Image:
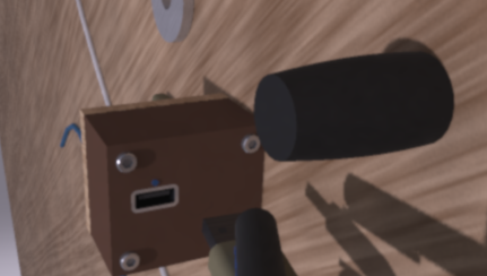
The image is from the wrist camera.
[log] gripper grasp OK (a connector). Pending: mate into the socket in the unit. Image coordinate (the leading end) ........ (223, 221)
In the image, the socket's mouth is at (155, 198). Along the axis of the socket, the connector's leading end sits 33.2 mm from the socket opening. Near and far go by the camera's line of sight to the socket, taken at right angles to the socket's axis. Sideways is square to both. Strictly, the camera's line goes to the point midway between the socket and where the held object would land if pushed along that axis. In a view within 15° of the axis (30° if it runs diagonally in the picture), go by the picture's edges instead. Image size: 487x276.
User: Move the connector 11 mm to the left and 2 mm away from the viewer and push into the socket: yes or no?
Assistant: No. Swing the connector's back end 9° to the right and 7° toward the viewer, pivoting on its leading end. Then make that move, and push it straight in.
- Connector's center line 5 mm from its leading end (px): (230, 233)
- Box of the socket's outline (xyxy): [134, 187, 174, 209]
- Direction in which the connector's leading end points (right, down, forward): [-0.34, -0.52, 0.78]
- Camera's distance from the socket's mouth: 19.1 cm
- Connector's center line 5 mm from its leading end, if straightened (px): (232, 230)
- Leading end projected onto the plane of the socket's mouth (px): (178, 170)
